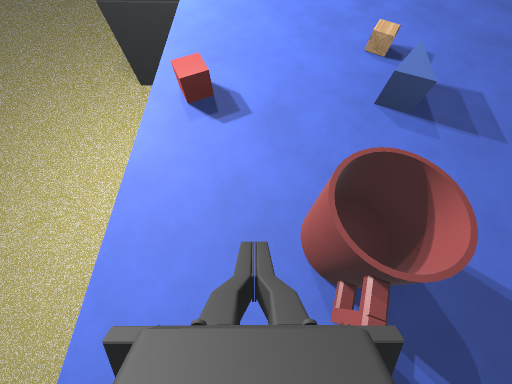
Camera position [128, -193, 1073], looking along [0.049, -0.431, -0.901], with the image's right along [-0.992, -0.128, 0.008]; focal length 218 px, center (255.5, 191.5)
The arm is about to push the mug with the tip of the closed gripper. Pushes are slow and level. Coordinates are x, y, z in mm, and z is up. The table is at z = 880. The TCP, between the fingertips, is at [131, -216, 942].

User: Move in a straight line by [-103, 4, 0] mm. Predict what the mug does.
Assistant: It slides, and turns counterclockwise by about 40° (seen from above).

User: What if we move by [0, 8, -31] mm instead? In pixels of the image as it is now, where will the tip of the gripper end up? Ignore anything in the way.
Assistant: [252, 272]

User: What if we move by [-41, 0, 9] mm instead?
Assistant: [328, 258]
